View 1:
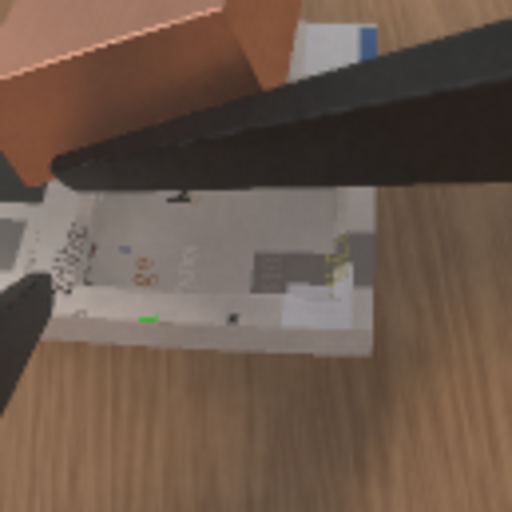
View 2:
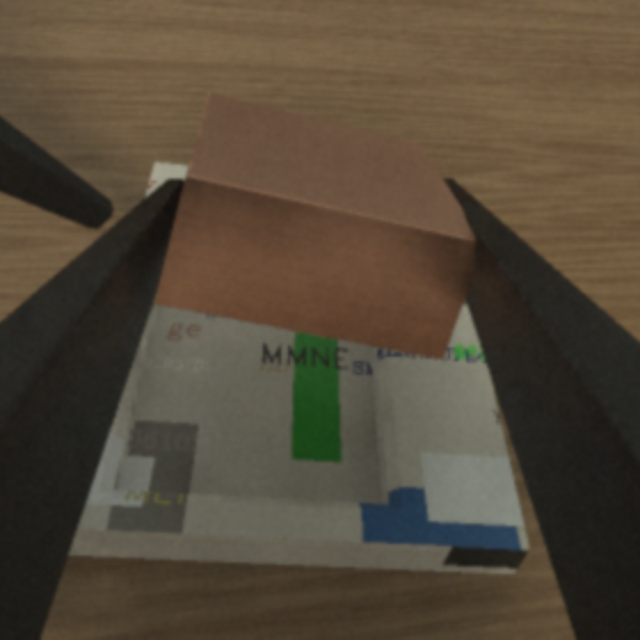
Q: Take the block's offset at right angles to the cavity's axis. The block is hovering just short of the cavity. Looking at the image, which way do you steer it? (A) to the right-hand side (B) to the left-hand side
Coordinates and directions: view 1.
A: A
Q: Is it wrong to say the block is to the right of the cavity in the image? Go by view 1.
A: Yes
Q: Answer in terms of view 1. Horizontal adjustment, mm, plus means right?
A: 3.8 mm
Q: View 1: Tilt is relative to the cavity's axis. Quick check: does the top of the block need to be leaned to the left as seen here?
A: No.
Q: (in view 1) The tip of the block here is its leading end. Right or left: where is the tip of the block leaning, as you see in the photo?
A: right
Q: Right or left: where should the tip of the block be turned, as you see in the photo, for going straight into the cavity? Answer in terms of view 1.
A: left
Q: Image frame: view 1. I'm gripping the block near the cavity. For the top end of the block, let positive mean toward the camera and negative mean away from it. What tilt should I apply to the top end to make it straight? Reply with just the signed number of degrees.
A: 14
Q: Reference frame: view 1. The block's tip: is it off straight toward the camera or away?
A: Toward, by 14°.
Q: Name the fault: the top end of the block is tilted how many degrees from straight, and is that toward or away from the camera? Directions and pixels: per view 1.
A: 14 degrees away from the camera
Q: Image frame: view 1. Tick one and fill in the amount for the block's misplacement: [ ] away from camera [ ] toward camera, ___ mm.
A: Away from camera, 4.5 mm
